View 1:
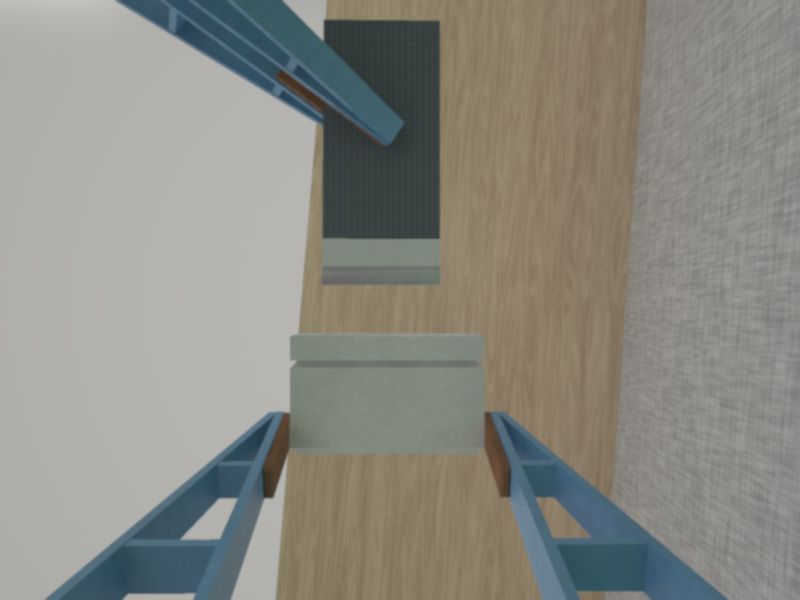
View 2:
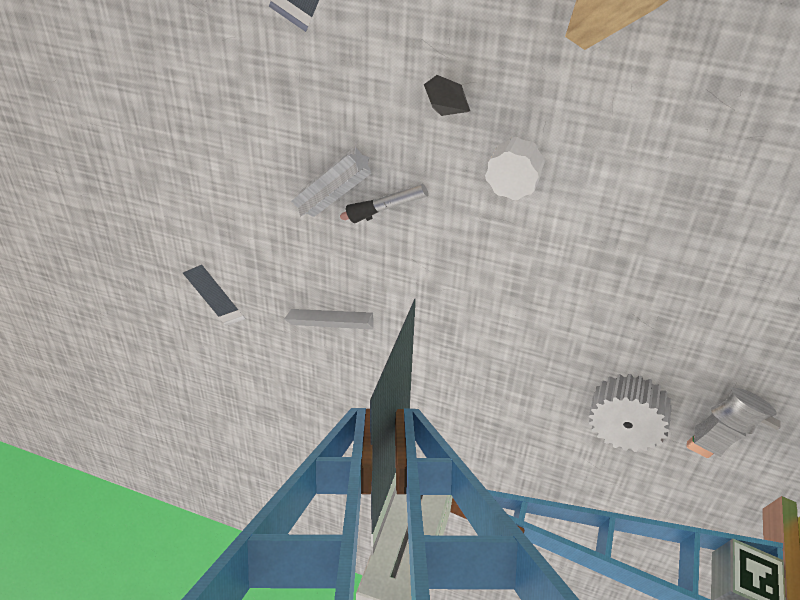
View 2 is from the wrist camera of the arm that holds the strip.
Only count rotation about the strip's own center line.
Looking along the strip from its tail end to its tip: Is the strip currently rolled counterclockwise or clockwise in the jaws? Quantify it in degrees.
clockwise, 18.2 deg

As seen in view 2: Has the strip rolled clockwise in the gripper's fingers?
yes

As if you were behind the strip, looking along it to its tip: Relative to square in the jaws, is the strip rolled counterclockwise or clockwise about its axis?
clockwise

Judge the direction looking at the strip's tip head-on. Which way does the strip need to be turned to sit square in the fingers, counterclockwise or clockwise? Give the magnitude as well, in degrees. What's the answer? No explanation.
clockwise, 18.2 deg
